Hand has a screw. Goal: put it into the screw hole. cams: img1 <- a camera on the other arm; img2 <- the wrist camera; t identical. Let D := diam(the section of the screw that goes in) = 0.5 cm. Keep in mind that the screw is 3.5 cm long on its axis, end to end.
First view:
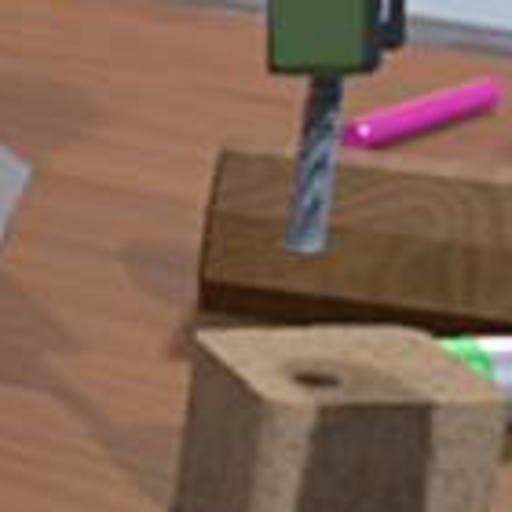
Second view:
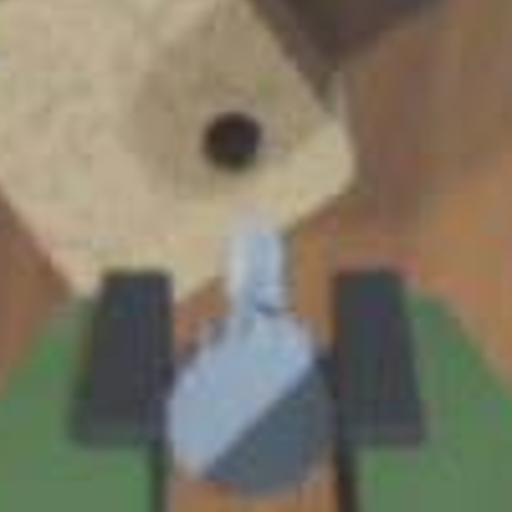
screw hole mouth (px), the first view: [316, 379]
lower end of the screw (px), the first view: [302, 246]
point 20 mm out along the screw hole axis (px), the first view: [338, 234]
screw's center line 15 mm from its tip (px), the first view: [318, 133]
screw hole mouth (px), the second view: [234, 142]
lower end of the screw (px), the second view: [251, 247]
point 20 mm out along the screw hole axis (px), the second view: [232, 209]
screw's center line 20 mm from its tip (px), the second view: [251, 335]
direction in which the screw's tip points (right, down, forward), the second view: [0.00, -0.10, 1.00]
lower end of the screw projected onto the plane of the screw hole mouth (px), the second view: [251, 183]
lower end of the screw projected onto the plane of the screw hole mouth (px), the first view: [283, 377]
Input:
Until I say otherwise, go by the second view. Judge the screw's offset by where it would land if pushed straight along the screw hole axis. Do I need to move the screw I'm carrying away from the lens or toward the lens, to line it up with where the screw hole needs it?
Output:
I need to move it toward the lens.
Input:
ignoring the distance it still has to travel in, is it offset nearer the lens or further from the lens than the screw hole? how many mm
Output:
further from the lens, 4.0 mm
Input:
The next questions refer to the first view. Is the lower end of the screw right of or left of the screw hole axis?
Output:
left
